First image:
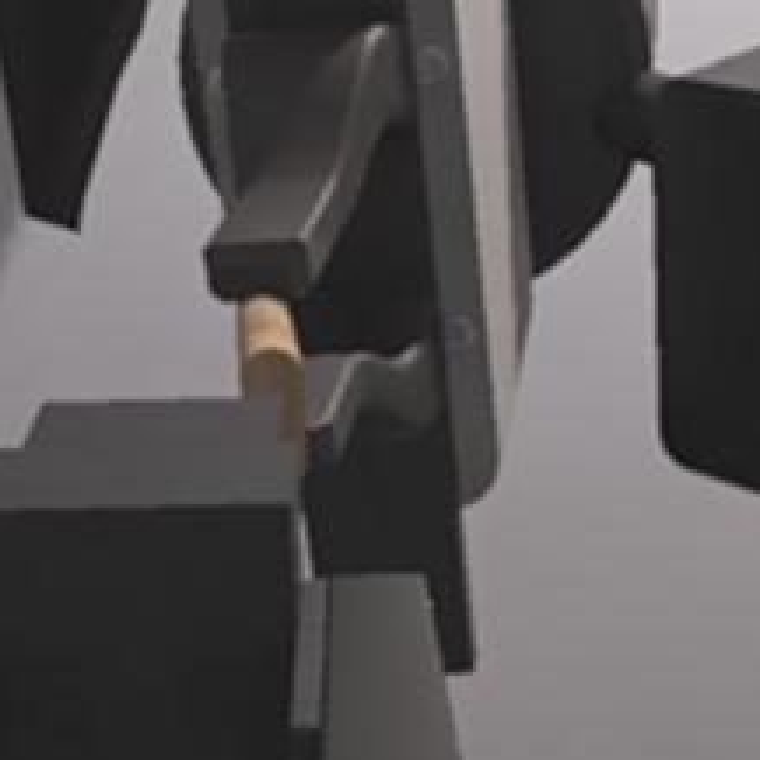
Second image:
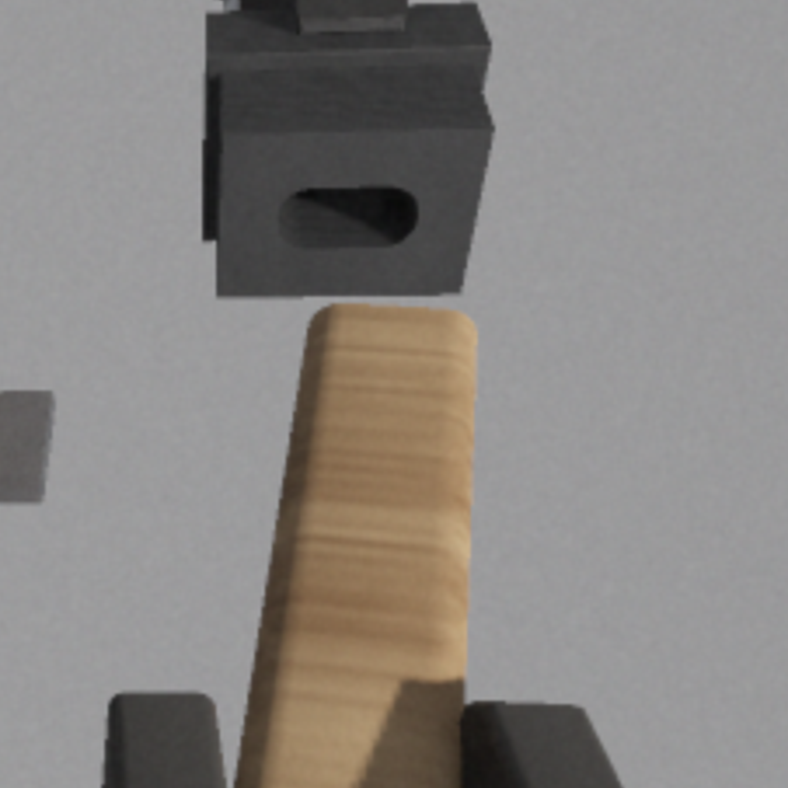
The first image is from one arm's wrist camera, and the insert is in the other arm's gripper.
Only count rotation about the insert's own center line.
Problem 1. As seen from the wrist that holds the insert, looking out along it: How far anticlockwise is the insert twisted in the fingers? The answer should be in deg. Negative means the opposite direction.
+7
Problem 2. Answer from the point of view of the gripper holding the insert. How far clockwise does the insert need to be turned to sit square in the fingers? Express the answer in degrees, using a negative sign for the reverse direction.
+7
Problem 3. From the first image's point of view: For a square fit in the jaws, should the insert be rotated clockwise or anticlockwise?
Anticlockwise
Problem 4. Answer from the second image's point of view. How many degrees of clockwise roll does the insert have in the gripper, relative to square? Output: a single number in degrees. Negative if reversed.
-7
